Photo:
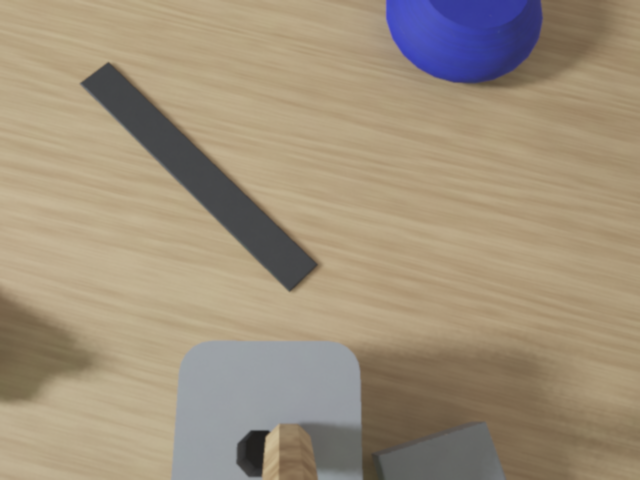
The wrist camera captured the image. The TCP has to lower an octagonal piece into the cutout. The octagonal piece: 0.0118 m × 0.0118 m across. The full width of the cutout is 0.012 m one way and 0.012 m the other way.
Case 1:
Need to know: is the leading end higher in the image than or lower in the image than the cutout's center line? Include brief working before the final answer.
Leading end at (288, 445), cutout at (258, 453)
Gap along the axis ≈ 1.6 mm
Pushed straight in, it lands at (288, 445)
Its miss has a component of 8.0 px up in the image
Scale that way ≈ 3.94 px/mm
Offset = 8.0 / 3.94 = 2.0 mm
=> higher

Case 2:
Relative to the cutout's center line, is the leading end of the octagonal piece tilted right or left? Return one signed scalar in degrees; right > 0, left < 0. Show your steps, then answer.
Leading end at (288, 445)
20 mm back along its center line: (289, 470)
If it were straight, that would be at (287, 448)
The difference has a component of 2.0 px right
At about 4.28 px/mm, that's 2.0 / 4.28 = 0.5 mm
Its rear end leans asin(0.5 / 20) = 1° that way, so its leading end points left
=> -1

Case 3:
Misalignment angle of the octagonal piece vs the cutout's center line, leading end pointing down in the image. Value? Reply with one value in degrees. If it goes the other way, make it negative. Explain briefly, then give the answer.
Leading end at (288, 445)
20 mm back along its center line: (289, 470)
If it were straight, that would be at (287, 448)
The difference has a component of 21.3 px down in the image
At about 4.57 px/mm, that's 21.3 / 4.57 = 4.7 mm
Its rear end leans asin(4.7 / 20) = 14° that way, so its leading end points up in the image
=> -14

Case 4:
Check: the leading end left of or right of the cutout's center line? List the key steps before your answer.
Leading end at (288, 445), cutout at (258, 453)
Gap along the axis ≈ 1.6 mm
Pushed straight in, it lands at (288, 445)
Its miss has a component of 29.2 px right
Scale that way ≈ 3.72 px/mm
Offset = 29.2 / 3.72 = 7.8 mm
=> right
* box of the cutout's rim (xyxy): [236, 430, 281, 477]
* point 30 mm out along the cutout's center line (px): (251, 460)
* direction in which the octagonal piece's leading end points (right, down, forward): [-0.07, 0.07, 1.00]
